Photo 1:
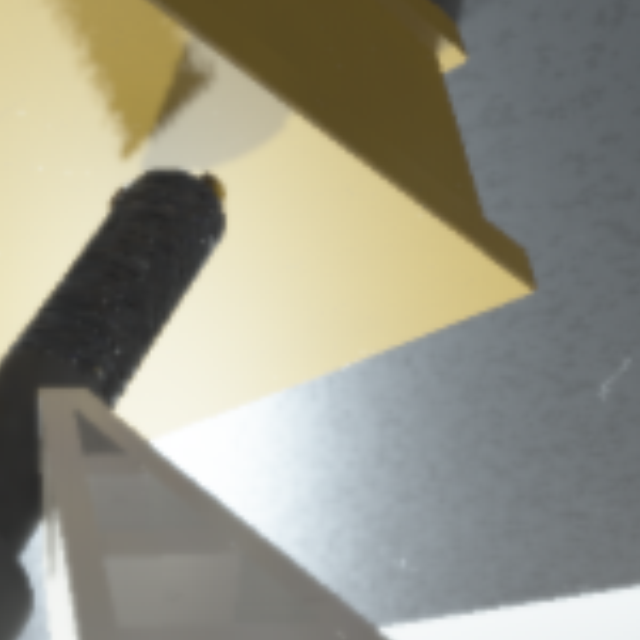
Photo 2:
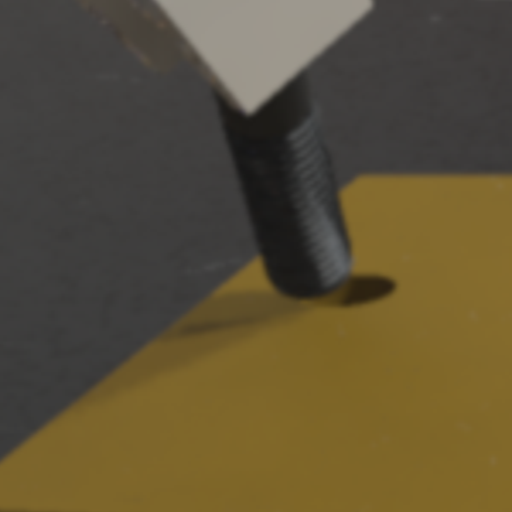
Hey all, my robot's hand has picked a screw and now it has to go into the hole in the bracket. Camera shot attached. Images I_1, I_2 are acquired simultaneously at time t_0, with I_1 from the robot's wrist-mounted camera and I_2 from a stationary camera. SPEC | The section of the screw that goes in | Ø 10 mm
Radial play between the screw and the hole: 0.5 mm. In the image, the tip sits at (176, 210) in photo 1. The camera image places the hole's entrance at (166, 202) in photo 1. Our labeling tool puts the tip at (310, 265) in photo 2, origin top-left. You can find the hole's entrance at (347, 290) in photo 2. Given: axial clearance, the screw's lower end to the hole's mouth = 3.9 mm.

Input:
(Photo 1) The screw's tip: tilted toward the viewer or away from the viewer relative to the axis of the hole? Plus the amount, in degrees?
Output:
away, 24°

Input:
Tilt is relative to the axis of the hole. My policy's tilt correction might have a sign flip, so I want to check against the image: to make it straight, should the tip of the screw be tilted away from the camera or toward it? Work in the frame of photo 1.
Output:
The tip should be tilted toward the camera.

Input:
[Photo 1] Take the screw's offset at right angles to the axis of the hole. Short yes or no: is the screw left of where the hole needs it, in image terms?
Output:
No

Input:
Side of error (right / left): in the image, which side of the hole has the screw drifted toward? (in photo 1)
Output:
Right

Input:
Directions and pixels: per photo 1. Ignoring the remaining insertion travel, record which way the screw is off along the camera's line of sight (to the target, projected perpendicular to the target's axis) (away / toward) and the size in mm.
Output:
Toward, 4 mm

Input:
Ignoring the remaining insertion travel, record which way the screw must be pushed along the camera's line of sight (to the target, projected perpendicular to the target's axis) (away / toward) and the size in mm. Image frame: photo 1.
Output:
Away, 4 mm

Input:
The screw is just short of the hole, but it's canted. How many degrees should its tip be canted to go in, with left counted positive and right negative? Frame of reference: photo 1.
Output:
+26°
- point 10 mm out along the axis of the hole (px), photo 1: (179, 289)
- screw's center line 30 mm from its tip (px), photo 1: (36, 415)
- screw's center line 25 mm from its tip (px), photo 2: (270, 116)
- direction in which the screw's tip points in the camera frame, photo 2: [0.10, 0.53, 0.85]
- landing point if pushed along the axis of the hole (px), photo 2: (314, 299)
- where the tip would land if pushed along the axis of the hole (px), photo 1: (171, 177)
